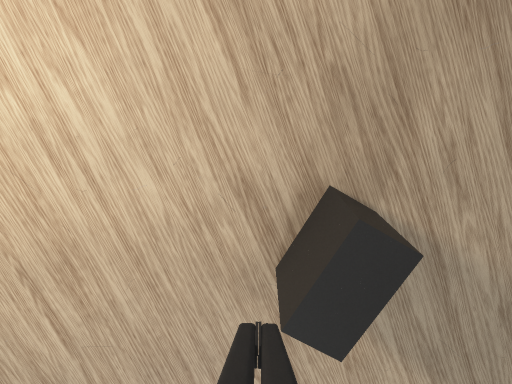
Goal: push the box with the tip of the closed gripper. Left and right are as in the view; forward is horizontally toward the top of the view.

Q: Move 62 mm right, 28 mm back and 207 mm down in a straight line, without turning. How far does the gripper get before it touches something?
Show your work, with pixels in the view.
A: Path of the gripper's tip: [258, 332] to [318, 225]
Height above the table: 187 mm to -20 mm
After 115 mm, a finger hits the box at [320, 274].
Answer: About 115 mm
